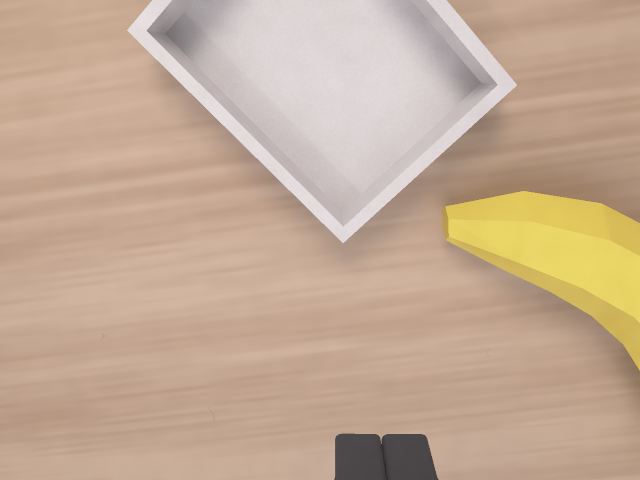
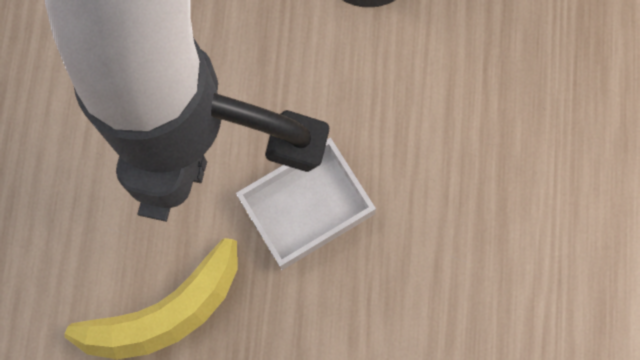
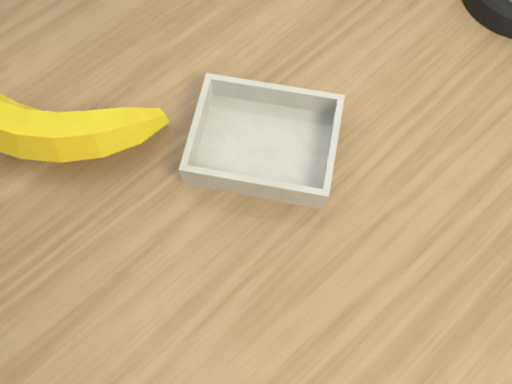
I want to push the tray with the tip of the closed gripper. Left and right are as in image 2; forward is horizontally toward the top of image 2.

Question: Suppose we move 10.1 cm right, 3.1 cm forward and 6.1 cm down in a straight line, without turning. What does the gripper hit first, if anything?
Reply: Nothing
